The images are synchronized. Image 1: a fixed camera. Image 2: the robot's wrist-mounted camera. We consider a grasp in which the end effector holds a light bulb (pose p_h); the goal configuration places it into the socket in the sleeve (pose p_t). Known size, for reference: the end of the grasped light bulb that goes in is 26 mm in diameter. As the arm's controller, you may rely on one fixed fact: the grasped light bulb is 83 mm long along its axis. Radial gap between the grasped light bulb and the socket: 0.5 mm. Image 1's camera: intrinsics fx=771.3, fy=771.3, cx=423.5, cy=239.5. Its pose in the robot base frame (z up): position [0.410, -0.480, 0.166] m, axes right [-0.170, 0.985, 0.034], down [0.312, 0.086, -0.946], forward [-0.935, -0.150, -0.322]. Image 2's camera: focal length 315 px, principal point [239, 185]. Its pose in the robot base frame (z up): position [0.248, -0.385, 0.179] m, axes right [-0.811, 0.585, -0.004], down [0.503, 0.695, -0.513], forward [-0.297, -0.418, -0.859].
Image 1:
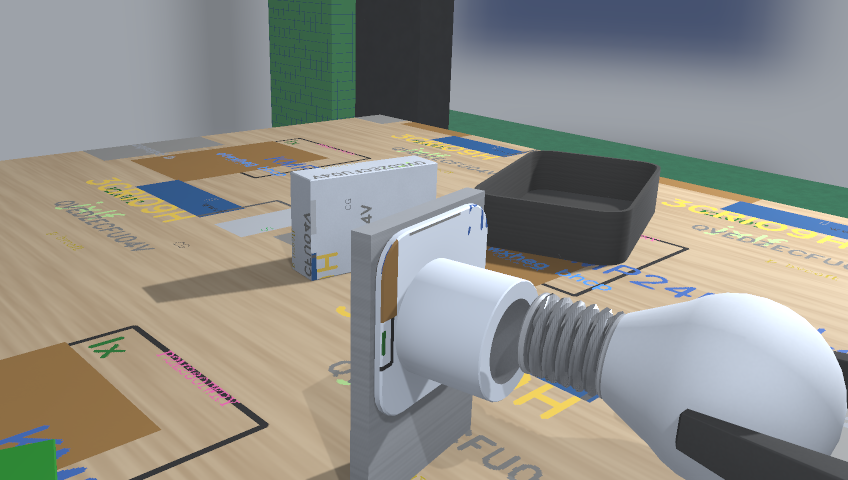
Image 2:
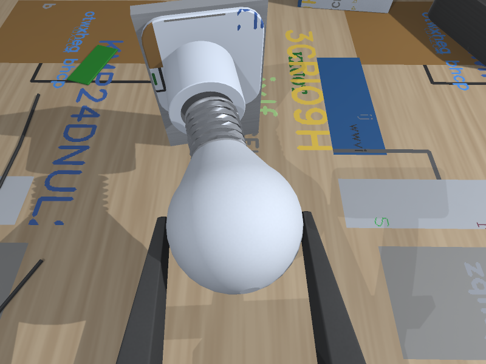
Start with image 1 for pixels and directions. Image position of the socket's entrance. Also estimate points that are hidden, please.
[511, 341]
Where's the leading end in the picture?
[535, 332]
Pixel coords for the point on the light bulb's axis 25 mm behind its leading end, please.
[615, 356]
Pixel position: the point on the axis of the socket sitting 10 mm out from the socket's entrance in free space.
[541, 350]
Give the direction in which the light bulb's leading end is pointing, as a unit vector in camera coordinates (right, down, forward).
[-0.83, -0.21, 0.51]
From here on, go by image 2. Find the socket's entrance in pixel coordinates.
[207, 112]
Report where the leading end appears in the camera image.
[210, 115]
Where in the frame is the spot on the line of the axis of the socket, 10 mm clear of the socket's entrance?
[210, 127]
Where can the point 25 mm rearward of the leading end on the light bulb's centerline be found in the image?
[220, 157]
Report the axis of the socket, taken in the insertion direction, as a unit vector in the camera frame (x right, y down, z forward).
[-0.19, -0.84, 0.50]
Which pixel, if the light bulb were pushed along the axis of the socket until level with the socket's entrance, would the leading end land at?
[208, 105]
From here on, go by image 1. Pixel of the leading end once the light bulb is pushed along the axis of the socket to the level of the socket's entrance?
[514, 325]
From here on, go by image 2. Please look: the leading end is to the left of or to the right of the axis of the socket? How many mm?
Right, 1 mm
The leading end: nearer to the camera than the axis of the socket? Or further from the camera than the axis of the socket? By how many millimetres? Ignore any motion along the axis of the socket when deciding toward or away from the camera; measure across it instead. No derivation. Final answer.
Nearer, 5 mm
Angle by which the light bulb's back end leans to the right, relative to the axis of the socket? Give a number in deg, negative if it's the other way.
1
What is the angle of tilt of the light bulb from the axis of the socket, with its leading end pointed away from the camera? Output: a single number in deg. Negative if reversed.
-1
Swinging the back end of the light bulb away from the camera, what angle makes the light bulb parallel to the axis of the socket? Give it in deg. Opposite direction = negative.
-1
